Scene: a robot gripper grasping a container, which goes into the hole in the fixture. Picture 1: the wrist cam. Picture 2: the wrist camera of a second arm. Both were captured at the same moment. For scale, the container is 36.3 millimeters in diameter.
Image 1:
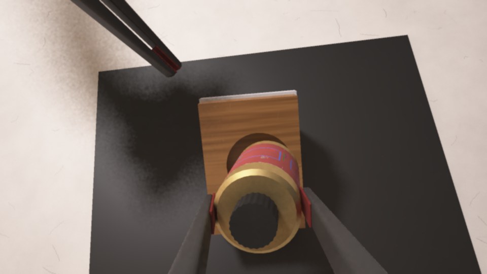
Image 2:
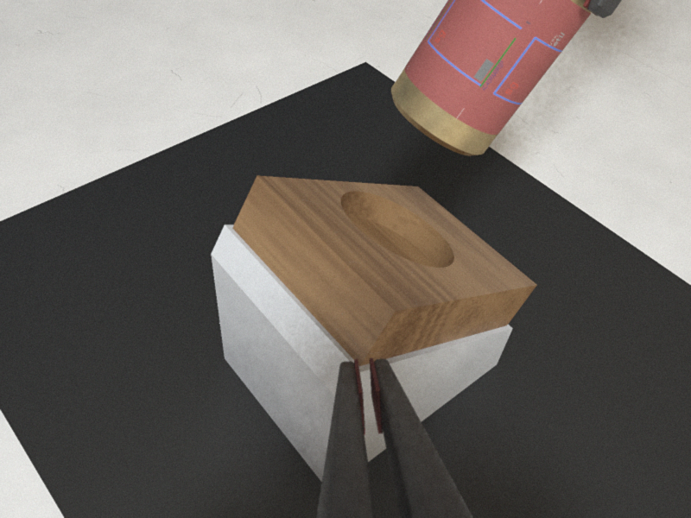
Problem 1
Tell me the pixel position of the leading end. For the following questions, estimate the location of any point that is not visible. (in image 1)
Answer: (267, 170)

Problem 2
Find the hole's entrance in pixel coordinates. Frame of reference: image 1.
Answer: (259, 165)

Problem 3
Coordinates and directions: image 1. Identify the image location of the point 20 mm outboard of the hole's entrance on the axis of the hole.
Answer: (260, 173)

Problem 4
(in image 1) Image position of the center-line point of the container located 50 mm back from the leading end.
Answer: (259, 200)

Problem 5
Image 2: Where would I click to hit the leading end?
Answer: (435, 124)

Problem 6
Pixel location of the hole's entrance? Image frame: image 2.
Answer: (398, 227)

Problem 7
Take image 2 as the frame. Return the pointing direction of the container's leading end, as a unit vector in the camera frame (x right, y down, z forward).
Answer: [-0.51, 0.71, 0.48]

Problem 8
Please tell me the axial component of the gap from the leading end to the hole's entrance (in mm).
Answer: 38.3 mm

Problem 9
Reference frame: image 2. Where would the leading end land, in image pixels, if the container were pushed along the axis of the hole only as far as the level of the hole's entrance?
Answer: (379, 220)

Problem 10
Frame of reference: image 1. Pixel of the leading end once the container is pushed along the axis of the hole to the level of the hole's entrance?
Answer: (265, 155)

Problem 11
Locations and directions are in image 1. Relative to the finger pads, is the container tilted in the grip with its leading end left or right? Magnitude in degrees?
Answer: Right, 9 deg

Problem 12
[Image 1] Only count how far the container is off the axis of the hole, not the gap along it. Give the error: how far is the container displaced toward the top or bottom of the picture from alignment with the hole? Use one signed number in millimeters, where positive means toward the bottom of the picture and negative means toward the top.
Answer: -6.9 mm

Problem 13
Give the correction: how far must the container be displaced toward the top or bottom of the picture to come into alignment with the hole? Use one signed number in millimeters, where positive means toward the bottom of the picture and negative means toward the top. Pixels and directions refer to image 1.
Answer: +6.9 mm

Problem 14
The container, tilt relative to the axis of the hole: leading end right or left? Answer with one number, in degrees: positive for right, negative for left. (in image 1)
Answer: 6

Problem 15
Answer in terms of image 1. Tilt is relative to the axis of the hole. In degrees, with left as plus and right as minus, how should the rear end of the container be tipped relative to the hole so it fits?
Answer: -6°

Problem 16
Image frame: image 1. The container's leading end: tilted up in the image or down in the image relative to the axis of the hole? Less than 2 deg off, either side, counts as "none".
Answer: none

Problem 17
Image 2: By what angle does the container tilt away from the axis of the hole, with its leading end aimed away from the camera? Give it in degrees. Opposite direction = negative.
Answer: 4

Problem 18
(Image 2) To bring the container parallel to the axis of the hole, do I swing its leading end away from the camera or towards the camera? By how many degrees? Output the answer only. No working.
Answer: Towards, 4 deg
